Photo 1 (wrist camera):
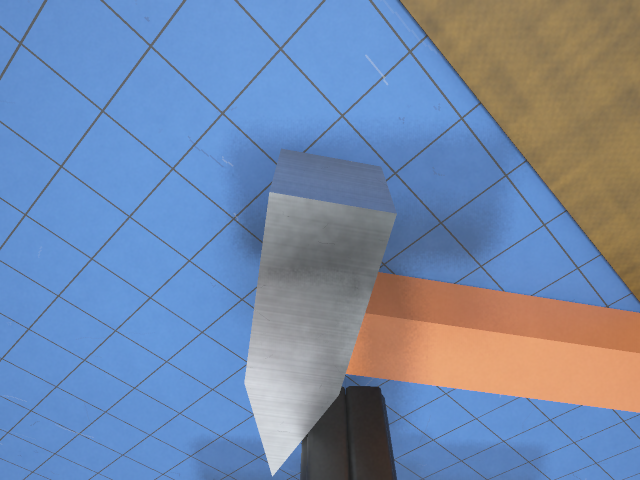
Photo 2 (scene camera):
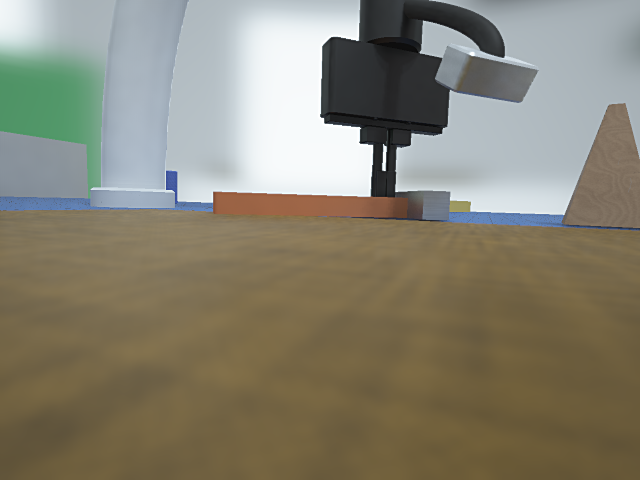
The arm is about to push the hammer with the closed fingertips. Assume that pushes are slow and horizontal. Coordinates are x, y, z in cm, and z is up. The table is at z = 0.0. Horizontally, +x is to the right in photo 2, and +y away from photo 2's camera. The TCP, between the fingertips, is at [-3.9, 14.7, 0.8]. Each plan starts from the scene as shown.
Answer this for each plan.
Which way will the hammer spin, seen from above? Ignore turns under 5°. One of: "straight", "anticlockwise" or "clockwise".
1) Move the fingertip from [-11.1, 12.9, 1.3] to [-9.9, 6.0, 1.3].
anticlockwise
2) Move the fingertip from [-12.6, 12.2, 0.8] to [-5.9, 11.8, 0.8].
anticlockwise
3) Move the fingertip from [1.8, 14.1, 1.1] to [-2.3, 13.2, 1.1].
anticlockwise
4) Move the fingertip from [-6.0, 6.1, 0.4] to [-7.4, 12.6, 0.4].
clockwise
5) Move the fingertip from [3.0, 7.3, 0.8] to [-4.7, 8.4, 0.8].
clockwise
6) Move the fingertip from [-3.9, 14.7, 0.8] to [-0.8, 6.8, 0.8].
anticlockwise
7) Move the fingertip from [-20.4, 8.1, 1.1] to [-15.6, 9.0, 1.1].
straight
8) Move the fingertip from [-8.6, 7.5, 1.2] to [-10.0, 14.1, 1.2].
clockwise
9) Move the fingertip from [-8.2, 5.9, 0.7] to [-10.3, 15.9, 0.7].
clockwise
